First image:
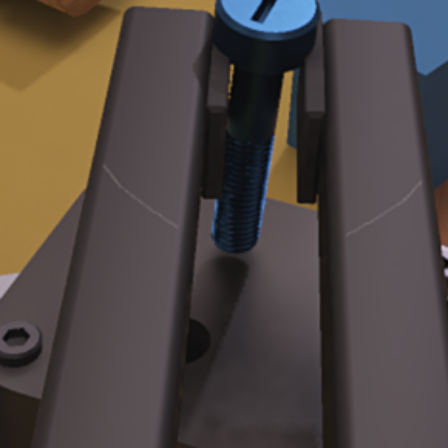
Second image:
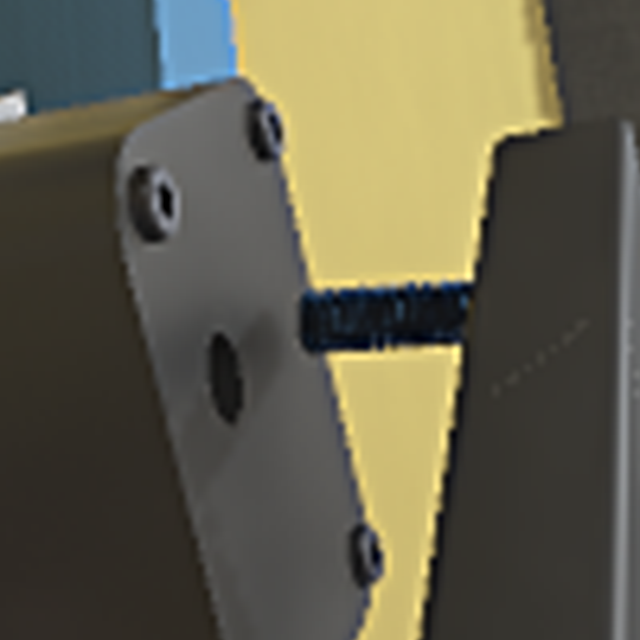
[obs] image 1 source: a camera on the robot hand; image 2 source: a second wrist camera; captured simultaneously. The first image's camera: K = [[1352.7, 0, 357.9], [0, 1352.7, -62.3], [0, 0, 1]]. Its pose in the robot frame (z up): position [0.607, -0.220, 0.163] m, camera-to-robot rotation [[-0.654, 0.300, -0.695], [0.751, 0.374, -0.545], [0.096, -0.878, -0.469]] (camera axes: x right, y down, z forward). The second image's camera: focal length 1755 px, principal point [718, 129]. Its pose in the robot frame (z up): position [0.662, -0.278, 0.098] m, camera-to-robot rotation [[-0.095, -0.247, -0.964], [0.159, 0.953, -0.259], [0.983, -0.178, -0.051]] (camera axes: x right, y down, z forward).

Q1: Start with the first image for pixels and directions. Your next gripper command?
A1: Tilt the held bolt's tail end 3 degrees left and 7 degrees away from the camera, pivoting on its leading end. Shift the held bolt 6.0 mm left and 15.1 mm toward the camera. Then slide it straight in.

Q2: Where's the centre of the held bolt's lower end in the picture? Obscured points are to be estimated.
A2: [234, 236]

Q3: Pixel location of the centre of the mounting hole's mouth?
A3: [178, 340]

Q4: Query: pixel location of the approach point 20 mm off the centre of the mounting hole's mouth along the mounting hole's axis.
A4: [184, 202]

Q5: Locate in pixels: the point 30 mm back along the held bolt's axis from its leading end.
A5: [261, 51]

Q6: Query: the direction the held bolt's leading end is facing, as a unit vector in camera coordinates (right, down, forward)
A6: [-0.15, 0.81, 0.57]

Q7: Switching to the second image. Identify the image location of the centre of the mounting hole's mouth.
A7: [225, 378]

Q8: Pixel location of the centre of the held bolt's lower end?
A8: [308, 322]

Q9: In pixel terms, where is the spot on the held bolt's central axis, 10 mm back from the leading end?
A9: [417, 315]

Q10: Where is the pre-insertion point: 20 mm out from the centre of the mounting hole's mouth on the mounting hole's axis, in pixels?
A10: [471, 335]

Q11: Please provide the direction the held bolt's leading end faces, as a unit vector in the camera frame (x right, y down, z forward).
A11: [-0.99, 0.07, 0.13]

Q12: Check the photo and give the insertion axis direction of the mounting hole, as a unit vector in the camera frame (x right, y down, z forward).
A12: [-0.98, 0.18, 0.05]

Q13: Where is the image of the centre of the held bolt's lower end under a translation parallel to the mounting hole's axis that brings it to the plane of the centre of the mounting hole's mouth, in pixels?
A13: [281, 327]

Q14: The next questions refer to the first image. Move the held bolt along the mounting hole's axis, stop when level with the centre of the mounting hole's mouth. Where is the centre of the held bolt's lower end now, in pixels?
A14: [233, 252]

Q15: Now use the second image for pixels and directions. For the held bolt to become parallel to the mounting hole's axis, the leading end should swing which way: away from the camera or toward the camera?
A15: Toward

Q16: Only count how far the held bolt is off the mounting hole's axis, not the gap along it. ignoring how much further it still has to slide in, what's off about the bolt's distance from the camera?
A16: it's too far
